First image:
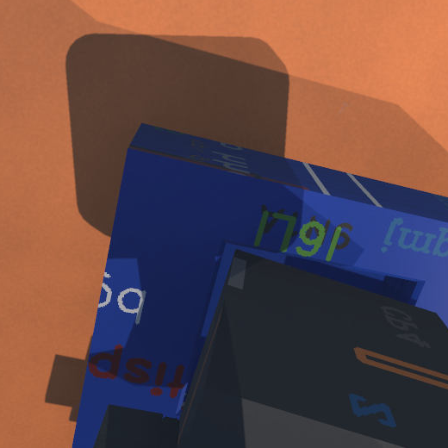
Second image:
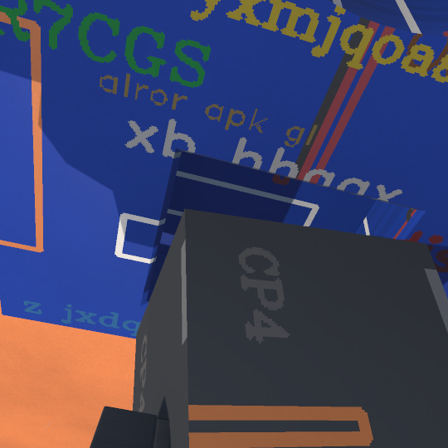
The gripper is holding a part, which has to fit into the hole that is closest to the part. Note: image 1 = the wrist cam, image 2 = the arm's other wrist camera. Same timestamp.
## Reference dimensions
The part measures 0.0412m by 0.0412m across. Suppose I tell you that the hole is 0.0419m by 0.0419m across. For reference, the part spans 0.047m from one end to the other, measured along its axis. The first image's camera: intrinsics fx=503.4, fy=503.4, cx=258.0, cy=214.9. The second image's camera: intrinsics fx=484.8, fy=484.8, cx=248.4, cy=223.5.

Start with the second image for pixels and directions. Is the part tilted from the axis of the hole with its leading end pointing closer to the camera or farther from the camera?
Closer
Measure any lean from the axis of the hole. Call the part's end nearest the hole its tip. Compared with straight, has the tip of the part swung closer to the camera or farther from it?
closer
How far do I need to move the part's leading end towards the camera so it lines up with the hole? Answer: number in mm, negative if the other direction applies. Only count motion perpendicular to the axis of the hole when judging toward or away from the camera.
0
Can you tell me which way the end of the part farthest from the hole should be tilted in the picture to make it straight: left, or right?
Left
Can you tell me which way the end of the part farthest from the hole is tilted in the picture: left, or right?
Right
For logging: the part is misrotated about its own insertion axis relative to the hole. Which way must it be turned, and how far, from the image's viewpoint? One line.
counterclockwise 3 degrees
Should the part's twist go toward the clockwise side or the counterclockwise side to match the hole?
counterclockwise
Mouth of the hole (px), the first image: [296, 350]
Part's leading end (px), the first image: [301, 372]
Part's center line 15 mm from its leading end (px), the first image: [307, 417]
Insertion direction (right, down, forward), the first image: [-0.11, -0.37, 0.92]
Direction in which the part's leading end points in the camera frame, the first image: [0.02, -0.23, 0.97]
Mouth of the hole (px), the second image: [266, 264]
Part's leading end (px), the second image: [267, 293]
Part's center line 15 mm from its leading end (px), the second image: [278, 372]
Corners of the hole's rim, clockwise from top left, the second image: [180, 154], [418, 213], [325, 339], [145, 304]
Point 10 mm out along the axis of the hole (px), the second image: [266, 306]
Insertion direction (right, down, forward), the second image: [0.03, -0.70, 0.72]
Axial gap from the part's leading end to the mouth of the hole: 7 mm
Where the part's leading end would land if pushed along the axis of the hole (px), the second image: [267, 263]
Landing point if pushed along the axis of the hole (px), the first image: [295, 350]
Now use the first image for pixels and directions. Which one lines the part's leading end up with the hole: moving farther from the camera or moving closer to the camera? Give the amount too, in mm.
0 mm
